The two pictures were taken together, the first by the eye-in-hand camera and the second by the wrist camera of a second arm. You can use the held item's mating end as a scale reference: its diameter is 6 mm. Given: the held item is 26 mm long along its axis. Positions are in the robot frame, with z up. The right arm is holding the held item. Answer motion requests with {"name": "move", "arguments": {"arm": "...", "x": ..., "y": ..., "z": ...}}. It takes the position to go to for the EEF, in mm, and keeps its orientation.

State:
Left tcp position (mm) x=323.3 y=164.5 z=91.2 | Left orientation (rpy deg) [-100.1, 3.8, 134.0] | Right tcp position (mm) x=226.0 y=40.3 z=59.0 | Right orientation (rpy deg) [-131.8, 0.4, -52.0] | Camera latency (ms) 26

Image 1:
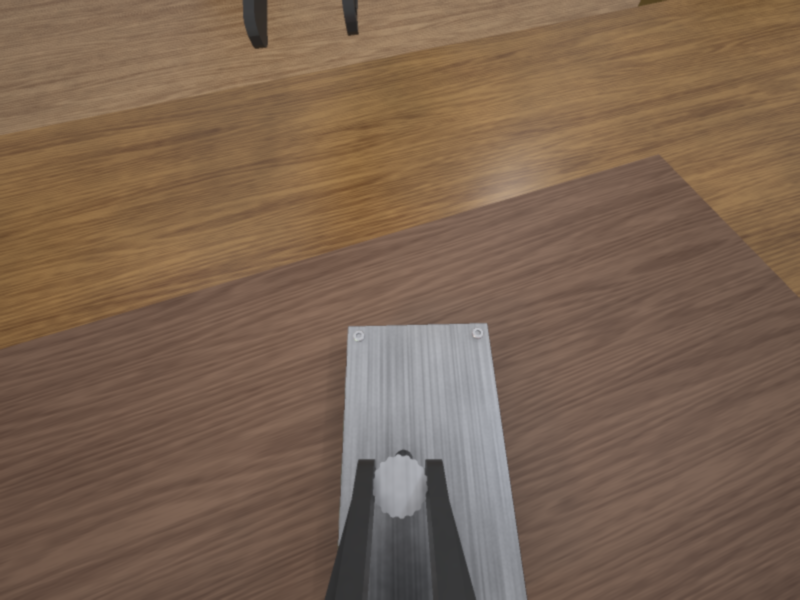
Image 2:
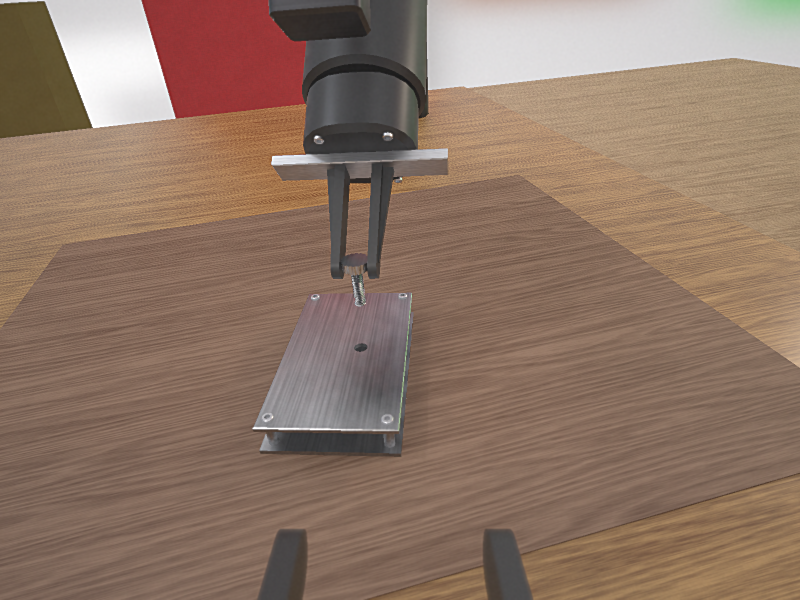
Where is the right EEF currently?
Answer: x=226.0 y=40.3 z=59.0
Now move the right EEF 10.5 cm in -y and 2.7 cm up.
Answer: {"name": "move", "arguments": {"arm": "right", "x": 226.0, "y": -64.7, "z": 86.0}}
